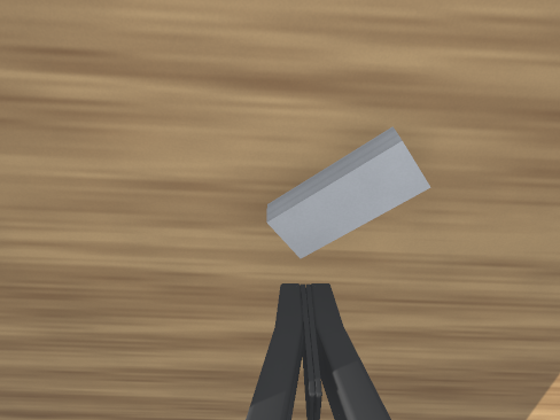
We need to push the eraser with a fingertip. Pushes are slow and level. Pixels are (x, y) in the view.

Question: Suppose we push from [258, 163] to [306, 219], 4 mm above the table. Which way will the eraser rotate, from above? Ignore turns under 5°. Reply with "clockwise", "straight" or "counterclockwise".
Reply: counterclockwise
